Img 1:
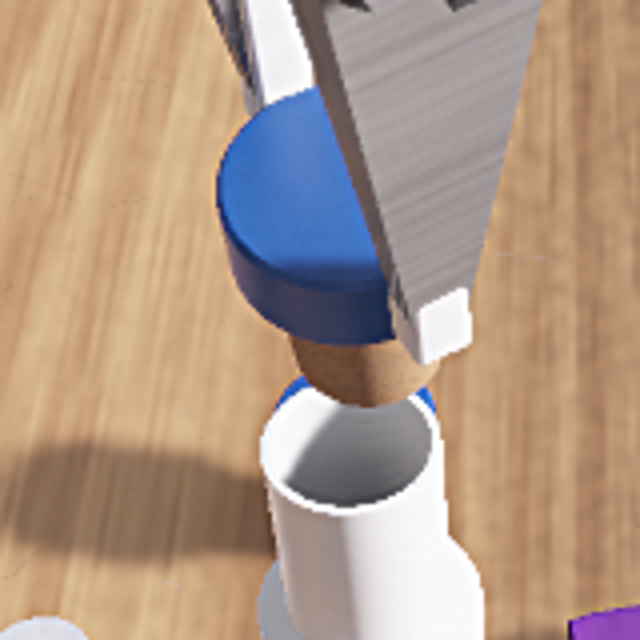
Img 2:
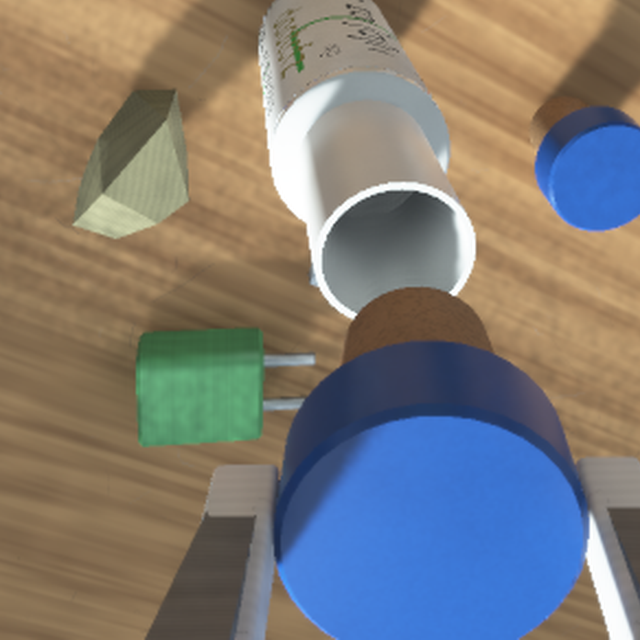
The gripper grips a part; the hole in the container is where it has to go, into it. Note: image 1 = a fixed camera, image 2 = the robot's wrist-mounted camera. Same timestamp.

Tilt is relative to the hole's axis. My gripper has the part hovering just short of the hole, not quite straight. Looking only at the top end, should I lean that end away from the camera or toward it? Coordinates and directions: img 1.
Away from the camera.
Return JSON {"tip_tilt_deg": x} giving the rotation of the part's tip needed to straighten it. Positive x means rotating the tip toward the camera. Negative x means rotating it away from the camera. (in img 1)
{"tip_tilt_deg": 10}
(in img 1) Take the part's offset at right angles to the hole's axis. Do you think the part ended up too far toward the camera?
No
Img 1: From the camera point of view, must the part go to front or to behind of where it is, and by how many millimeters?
To front, 1.5 mm
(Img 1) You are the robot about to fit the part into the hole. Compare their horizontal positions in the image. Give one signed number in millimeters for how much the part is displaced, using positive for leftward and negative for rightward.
-4.8 mm
